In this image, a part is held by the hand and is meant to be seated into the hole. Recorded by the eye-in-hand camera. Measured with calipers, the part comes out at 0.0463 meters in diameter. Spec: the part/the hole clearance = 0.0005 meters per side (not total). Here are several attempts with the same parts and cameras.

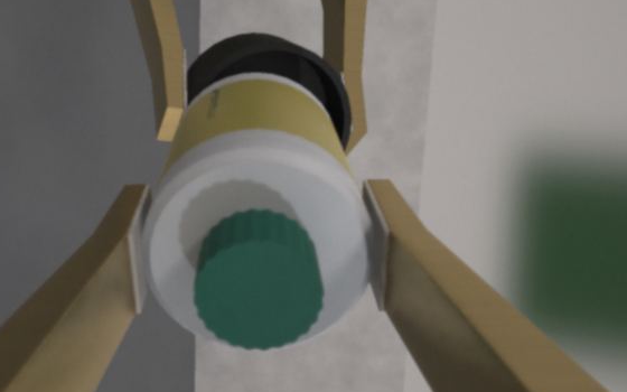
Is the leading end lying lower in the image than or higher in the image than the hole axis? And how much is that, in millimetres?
lower, 3.4 mm
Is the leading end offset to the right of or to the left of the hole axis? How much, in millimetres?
left, 6.8 mm

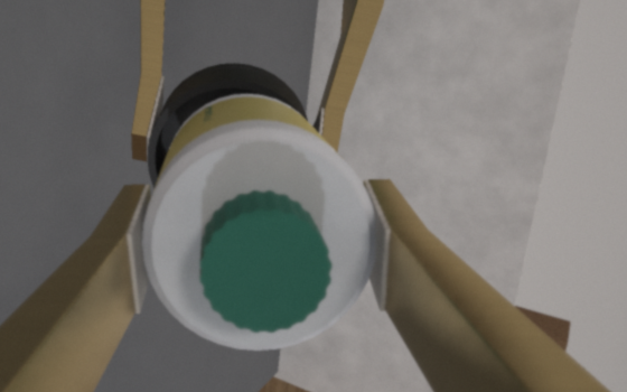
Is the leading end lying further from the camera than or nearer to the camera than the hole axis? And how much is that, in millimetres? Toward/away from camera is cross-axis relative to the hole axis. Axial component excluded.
nearer, 1.4 mm
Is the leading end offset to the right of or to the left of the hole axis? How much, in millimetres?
right, 4.4 mm
